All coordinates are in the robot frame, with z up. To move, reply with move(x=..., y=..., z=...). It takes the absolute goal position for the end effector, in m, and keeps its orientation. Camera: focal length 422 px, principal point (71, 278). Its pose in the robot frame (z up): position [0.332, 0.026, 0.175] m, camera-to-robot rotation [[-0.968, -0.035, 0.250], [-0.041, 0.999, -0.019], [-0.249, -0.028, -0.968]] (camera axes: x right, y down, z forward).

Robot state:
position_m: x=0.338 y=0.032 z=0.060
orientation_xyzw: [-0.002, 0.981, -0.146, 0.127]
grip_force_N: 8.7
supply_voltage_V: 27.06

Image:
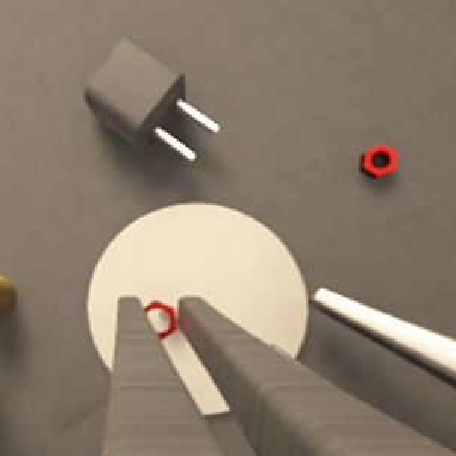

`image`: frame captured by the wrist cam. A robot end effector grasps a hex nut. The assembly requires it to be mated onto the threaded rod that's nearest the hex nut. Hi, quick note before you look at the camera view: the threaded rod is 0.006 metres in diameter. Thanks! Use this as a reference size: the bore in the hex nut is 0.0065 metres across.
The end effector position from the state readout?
x=0.338 y=0.032 z=0.060
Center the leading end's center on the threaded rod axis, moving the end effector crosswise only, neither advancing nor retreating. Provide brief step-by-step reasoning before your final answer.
Now at x=0.338 y=0.032 z=0.060
Move by x=-0.001 y=0.001 z=0.000
x: 0.338 - 0.001 = 0.337
y: 0.032 + 0.001 = 0.033
z: 0.060 + 0.000 = 0.060
Answer: move(x=0.337, y=0.033, z=0.060)
